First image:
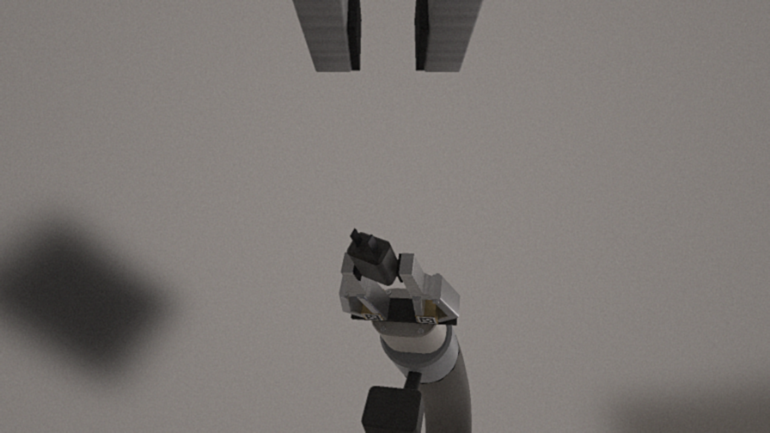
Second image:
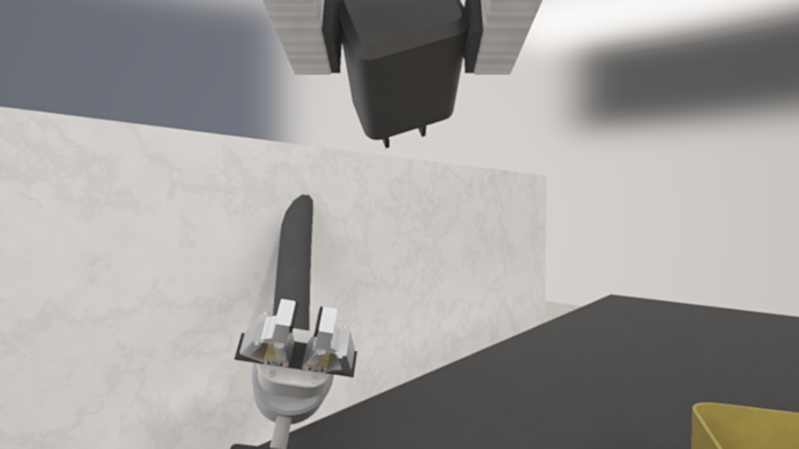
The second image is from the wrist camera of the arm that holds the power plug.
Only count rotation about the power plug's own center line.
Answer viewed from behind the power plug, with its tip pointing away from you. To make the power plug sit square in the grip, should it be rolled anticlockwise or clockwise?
clockwise
